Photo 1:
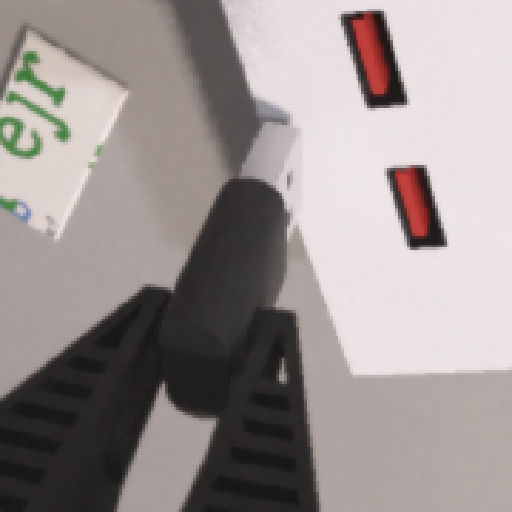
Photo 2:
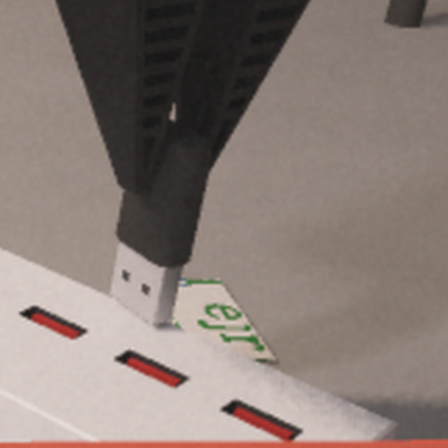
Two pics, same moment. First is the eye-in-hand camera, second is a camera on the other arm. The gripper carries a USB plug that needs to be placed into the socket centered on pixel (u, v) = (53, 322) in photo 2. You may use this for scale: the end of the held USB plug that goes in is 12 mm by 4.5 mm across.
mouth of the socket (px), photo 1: (416, 208)
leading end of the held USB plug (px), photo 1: (282, 165)
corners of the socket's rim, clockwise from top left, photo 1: (383, 167), (425, 164), (448, 247), (408, 250)
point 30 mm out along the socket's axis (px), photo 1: (369, 396)
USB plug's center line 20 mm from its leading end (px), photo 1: (234, 278)
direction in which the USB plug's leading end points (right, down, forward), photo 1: [0.13, -0.49, 0.86]
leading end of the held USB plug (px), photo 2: (140, 307)
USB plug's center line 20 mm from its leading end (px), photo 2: (160, 208)
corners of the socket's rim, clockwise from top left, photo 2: (16, 314), (34, 304), (90, 330), (73, 340)
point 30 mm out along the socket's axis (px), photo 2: (73, 168)
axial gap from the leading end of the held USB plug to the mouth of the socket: 1 mm
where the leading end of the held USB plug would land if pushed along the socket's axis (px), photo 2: (139, 313)
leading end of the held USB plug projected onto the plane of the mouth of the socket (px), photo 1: (285, 158)

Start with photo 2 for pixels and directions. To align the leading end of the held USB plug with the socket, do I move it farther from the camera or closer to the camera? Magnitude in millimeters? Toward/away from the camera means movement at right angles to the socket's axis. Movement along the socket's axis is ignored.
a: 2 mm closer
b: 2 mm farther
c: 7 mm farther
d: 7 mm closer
d

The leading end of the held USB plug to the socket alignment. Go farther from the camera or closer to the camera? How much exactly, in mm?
7 mm closer

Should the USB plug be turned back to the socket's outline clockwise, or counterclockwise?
counterclockwise

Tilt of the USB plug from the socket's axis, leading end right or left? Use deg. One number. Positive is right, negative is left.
-1

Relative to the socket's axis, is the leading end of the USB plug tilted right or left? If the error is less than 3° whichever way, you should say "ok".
ok

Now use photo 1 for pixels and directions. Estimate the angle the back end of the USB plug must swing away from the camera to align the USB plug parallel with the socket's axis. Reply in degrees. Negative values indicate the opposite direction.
1
